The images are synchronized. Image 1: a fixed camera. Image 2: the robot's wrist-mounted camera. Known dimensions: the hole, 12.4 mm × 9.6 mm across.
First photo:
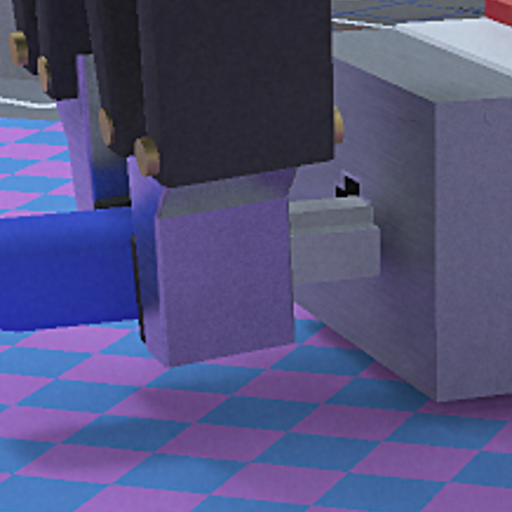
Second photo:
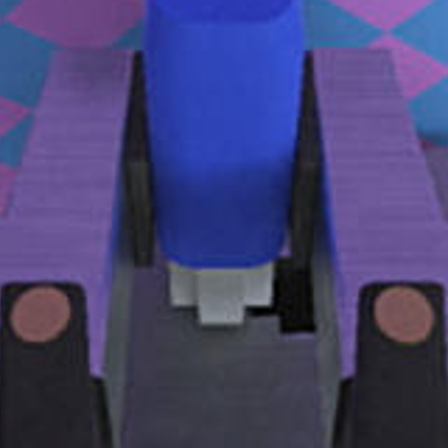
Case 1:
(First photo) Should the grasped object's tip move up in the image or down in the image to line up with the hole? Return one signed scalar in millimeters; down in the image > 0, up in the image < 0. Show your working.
Tip at [365, 239], hole at [352, 220]
Gap along the axis ≈ 1.7 mm
Pushed straight in, it lands at [377, 238]
Its miss has a component of 20.5 px down in the image
Scale that way ≈ 7.36 px/mm
Offset = 20.5 / 7.36 = 2.8 mm
So: -2.8

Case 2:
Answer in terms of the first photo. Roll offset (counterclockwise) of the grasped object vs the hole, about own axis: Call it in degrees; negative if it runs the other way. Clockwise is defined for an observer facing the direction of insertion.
-3

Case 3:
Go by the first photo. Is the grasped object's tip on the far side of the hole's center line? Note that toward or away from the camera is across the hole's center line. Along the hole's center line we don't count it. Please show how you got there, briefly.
The first photo: tip at [365, 239], hole at [352, 220]
The second photo: tip at [221, 278], hole at [298, 284]
Let g be the gap along the axis, d the offset away from the first photo's camera, and s the offset downward in the first photo
s ≈ 2.8 mm
In the first photo it looks -1.5 mm out along the axis: 0.94 g + 0.34 d = -1.5
In the second photo it looks -9.3 mm across the axis (right is positive): 0.89 d - 0.46 s = -9.3
Solving: g = 1.7 mm, d = -9.0 mm
So: No
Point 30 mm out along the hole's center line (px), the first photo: [141, 240]
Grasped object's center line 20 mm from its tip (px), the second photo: [222, 189]
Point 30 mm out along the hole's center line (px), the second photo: [314, 146]
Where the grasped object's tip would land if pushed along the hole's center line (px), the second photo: [221, 285]
